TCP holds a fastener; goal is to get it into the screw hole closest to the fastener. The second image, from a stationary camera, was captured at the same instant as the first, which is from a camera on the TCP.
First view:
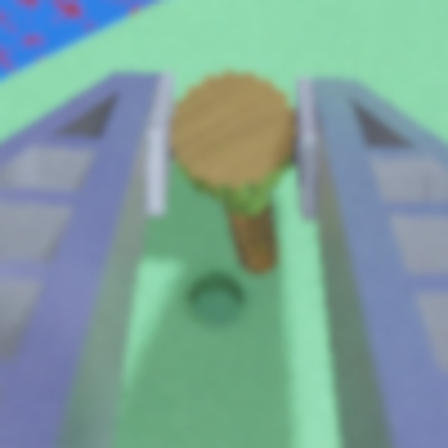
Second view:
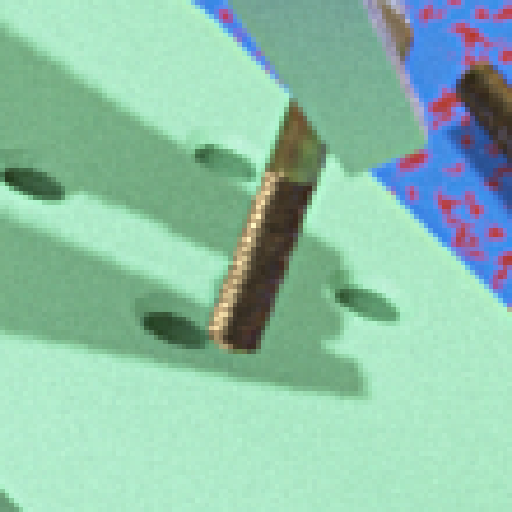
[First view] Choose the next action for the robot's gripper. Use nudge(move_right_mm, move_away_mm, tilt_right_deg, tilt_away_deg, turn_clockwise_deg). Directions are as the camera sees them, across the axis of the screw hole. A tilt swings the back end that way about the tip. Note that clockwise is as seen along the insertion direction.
nudge(-4.4, -4.0, 6, 0, 0)
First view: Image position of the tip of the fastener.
(258, 255)
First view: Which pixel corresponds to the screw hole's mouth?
(216, 293)
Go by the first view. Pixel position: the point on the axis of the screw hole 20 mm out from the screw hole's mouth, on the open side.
(216, 226)
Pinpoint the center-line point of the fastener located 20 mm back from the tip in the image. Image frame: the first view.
(243, 182)
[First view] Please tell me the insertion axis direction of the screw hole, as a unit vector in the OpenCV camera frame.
[-0.07, 0.56, 0.83]
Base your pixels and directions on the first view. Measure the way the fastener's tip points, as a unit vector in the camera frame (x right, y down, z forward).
[0.03, 0.56, 0.83]
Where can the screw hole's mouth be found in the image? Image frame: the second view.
(178, 321)
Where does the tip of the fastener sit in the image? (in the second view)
(232, 341)
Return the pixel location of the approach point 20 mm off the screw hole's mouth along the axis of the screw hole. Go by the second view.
(251, 134)
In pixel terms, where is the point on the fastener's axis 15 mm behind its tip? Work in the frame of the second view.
(285, 192)
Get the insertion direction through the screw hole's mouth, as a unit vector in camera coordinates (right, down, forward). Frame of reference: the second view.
[-0.36, 0.83, 0.42]
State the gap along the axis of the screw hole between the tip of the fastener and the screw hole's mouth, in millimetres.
2.0
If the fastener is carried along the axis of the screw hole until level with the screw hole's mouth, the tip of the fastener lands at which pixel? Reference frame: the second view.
(225, 359)
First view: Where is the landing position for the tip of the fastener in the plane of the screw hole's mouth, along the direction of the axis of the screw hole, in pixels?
(258, 261)
